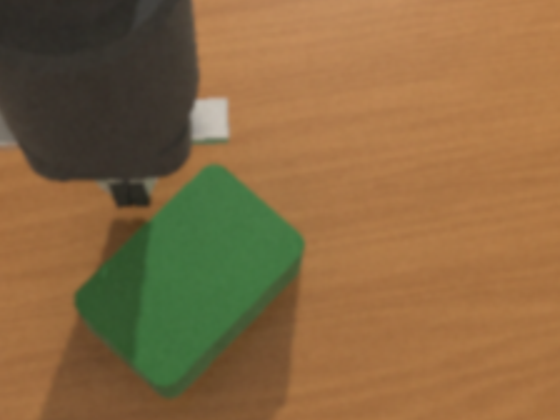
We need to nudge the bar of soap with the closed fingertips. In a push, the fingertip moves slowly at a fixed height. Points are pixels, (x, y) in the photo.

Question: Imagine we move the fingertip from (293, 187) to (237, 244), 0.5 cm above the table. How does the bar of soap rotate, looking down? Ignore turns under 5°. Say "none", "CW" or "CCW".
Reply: none
